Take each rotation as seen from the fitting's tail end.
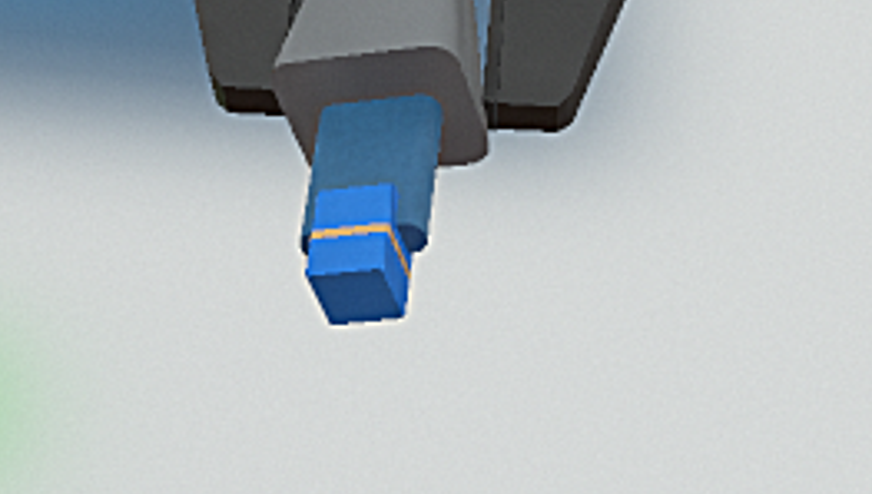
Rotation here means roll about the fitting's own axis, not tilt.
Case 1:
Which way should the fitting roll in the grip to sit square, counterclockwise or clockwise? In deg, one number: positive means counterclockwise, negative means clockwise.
+14
